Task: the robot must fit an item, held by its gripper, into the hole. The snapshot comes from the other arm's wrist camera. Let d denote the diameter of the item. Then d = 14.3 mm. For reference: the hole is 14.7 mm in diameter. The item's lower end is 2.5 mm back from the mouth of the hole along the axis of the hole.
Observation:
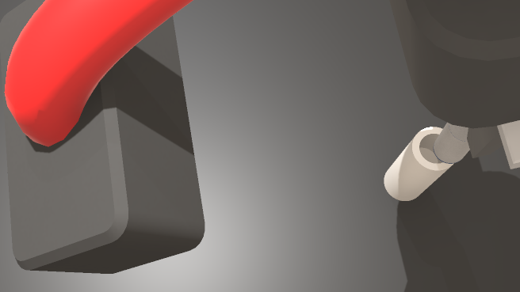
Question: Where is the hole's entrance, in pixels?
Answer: (435, 148)

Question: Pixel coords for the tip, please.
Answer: (449, 148)

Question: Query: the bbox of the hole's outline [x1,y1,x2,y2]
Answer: [419, 133, 451, 163]

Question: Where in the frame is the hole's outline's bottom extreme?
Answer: (436, 163)

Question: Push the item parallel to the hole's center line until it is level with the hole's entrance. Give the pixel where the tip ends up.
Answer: (447, 150)

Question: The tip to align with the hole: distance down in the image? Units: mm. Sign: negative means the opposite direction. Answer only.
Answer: -1.2

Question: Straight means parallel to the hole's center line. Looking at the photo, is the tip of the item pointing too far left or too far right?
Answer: It's pointing too far right.

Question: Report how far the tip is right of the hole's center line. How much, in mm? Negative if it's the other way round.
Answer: 5.4

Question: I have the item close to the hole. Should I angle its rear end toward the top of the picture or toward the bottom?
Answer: Top

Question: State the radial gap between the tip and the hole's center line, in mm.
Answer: 5.5 mm
